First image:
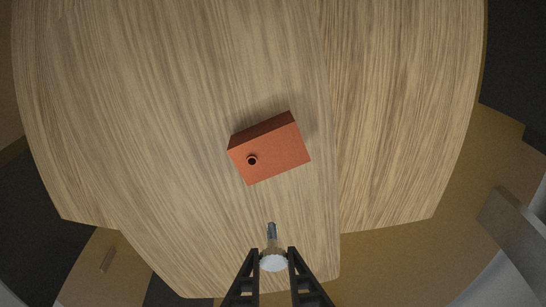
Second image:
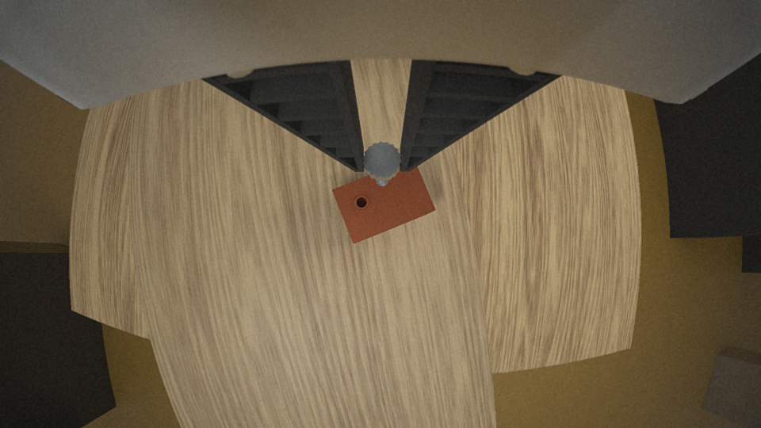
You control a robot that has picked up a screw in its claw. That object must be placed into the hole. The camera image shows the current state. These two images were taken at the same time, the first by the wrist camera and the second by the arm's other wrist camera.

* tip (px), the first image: (271, 225)
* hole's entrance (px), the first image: (251, 161)
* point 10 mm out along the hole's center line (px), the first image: (251, 167)
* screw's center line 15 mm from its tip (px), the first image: (272, 243)
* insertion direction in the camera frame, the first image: [-0.07, -0.45, 0.89]
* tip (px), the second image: (382, 180)
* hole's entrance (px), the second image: (361, 202)
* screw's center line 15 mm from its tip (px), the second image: (382, 170)
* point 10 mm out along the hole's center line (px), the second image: (360, 200)
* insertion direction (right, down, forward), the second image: [-0.02, 0.09, 1.00]
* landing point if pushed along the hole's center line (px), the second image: (378, 201)
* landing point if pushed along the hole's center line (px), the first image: (265, 160)

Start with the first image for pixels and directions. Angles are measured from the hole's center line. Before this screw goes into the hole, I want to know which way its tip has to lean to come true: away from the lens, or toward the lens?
Toward the lens

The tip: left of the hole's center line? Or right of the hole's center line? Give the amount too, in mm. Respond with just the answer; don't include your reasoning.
13 mm right

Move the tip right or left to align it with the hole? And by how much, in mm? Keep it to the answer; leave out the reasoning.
13 mm left

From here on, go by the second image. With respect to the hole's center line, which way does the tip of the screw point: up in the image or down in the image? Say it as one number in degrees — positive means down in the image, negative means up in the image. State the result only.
+4

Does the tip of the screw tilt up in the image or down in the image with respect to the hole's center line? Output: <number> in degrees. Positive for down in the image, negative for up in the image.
+4
